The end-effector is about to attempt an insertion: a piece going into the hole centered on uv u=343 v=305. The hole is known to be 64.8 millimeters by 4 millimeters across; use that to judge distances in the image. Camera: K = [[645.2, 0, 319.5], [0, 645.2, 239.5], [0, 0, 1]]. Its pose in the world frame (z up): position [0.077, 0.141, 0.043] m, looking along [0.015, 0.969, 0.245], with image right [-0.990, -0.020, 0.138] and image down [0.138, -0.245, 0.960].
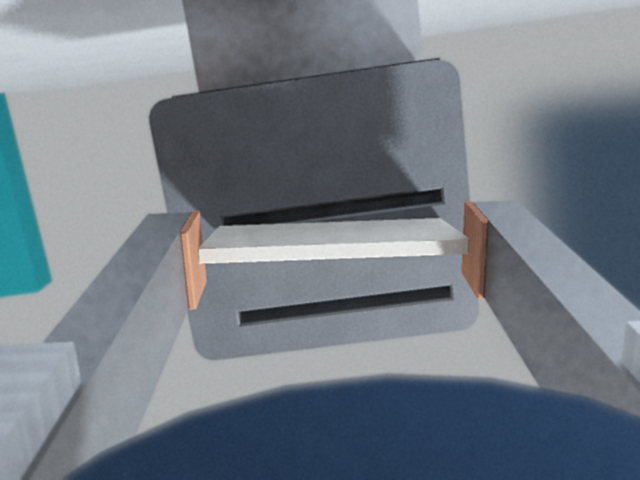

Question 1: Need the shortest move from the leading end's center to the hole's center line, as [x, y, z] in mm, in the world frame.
[-0.9, 0.0, 24.7]

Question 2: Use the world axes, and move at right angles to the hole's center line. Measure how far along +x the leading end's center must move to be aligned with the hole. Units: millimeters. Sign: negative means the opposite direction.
-0.9

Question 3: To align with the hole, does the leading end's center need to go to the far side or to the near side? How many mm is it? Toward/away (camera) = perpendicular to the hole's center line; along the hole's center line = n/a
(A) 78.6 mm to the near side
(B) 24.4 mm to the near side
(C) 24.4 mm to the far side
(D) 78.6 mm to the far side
C

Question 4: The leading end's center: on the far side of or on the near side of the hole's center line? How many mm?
Near side, 24.4 mm

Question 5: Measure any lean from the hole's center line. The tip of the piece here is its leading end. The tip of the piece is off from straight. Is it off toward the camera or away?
away

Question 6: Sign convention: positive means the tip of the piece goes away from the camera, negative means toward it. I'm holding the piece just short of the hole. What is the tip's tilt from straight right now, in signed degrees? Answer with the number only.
5

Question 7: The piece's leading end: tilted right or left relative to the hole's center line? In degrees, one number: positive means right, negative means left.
-2

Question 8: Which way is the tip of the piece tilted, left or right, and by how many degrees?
Left, 2 degrees

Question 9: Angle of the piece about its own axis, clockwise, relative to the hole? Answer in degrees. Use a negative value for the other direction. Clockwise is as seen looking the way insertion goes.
6

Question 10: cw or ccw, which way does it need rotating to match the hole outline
ccw

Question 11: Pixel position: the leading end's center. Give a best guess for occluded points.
(330, 228)

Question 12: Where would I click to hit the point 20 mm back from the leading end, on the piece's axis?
(332, 239)

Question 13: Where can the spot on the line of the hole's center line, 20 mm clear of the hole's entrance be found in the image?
(345, 330)

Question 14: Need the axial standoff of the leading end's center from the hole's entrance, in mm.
1.3 mm

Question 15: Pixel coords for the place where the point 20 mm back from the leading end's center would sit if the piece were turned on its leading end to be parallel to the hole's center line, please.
(330, 245)

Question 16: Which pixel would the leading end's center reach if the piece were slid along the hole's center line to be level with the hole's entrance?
(330, 227)
